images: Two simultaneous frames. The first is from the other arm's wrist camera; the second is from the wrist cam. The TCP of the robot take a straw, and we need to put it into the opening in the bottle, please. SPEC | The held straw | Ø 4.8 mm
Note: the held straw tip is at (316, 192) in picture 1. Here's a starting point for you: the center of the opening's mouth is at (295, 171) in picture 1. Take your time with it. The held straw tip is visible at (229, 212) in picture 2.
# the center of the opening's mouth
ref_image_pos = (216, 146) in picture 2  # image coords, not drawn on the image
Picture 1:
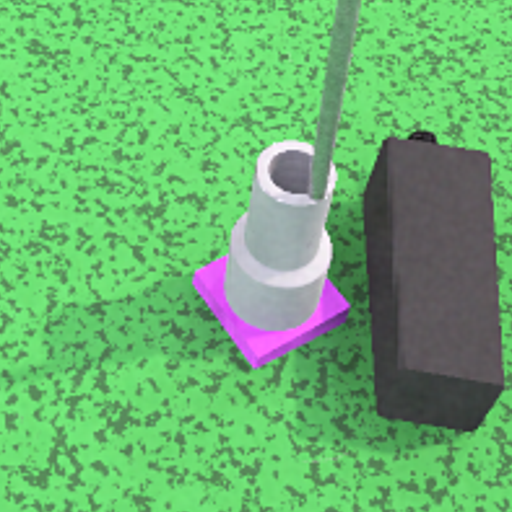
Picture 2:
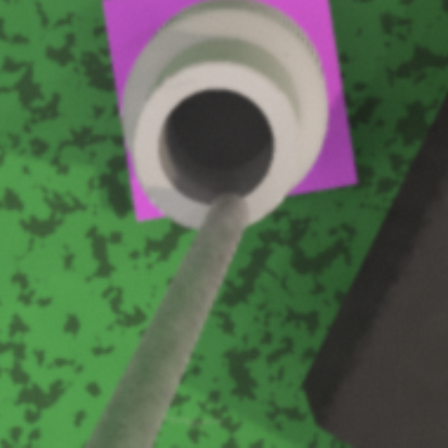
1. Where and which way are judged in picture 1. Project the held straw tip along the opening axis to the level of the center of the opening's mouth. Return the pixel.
(316, 193)

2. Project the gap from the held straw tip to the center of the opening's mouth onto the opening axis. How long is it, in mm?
0.3 mm

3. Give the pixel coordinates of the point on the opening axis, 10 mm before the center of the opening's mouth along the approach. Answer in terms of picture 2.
(213, 158)

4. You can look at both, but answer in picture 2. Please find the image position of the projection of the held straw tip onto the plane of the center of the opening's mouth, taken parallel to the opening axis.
(229, 212)

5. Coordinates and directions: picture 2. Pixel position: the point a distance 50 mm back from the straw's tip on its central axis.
(180, 317)

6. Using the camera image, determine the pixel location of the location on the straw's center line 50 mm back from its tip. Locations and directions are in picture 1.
(337, 66)

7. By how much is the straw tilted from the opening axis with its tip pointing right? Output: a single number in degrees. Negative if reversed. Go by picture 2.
4

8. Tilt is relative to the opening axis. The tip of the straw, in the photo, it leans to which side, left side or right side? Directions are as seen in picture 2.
right

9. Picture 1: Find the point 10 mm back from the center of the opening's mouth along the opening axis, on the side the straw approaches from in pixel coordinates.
(300, 147)

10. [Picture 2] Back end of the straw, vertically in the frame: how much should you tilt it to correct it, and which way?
2°, up

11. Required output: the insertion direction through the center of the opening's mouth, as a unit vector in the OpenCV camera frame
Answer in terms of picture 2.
[-0.05, 0.05, 1.00]

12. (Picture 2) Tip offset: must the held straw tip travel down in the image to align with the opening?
No

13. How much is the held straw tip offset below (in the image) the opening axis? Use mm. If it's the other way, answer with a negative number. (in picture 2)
7.9

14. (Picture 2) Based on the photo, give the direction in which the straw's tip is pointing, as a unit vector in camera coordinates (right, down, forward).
[0.02, 0.02, 1.00]
